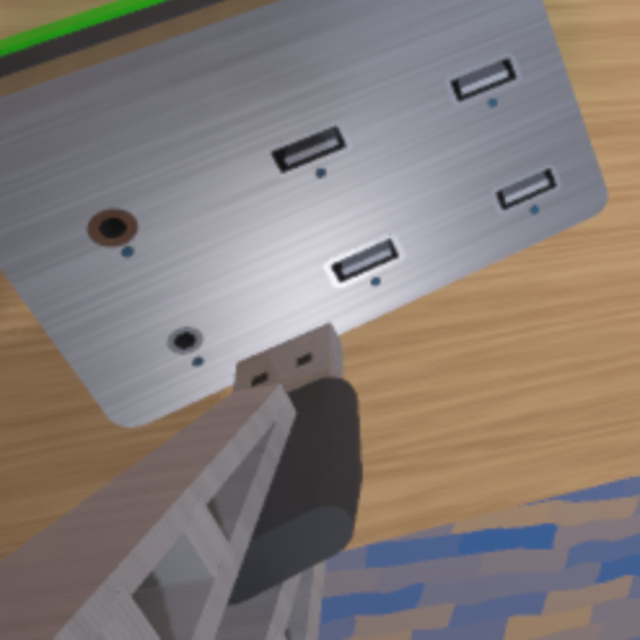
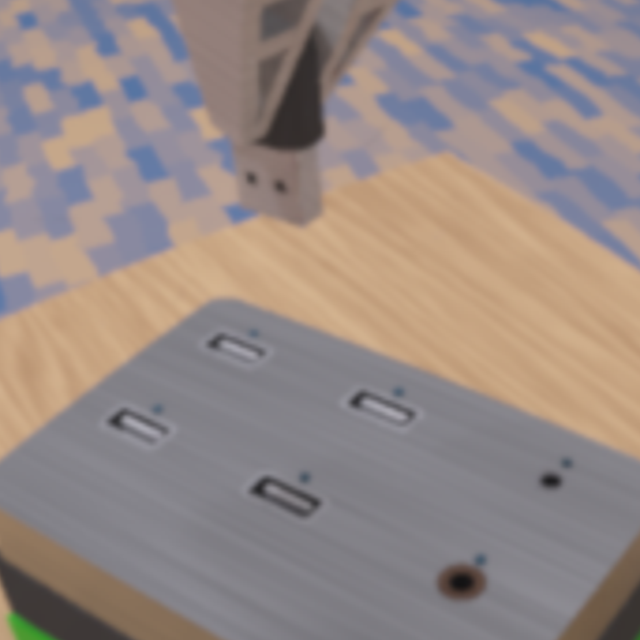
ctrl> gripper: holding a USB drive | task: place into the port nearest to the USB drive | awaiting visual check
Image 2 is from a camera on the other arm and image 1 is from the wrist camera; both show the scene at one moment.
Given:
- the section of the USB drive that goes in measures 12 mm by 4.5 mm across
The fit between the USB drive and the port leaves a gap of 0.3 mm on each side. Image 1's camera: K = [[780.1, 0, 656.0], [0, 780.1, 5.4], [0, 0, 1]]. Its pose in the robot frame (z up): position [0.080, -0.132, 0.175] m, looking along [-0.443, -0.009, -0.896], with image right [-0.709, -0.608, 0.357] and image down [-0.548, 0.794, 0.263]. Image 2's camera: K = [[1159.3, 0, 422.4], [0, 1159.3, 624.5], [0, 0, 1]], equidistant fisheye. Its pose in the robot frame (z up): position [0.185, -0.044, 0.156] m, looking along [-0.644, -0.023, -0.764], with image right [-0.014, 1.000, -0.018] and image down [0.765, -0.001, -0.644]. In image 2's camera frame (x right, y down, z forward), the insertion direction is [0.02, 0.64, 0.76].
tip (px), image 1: [290, 353]
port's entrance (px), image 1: [309, 149]
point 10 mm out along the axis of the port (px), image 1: [307, 173]
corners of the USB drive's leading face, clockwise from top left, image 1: [235, 361], [331, 320], [343, 345], [249, 387]
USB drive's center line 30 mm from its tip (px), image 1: [279, 553]
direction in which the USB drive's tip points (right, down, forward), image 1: [-0.38, -0.25, 0.89]
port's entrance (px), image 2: [285, 496]
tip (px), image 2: [281, 211]
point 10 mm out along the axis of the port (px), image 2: [278, 451]
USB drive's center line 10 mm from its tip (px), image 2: [273, 147]
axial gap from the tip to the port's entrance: 52.0 mm
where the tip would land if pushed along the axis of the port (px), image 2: [311, 485]
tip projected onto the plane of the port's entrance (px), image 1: [308, 173]
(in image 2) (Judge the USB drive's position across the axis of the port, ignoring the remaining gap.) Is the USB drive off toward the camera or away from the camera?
away from the camera
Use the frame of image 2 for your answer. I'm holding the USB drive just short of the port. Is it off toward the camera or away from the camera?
It's off away from the camera.
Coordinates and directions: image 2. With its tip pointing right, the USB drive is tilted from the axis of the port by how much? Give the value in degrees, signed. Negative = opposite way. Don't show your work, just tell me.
+1
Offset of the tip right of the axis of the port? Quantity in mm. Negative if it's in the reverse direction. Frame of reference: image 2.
+4.7
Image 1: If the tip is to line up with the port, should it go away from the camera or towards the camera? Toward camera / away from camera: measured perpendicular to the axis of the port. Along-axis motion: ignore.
towards
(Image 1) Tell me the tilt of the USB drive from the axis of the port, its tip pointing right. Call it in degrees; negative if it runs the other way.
-1
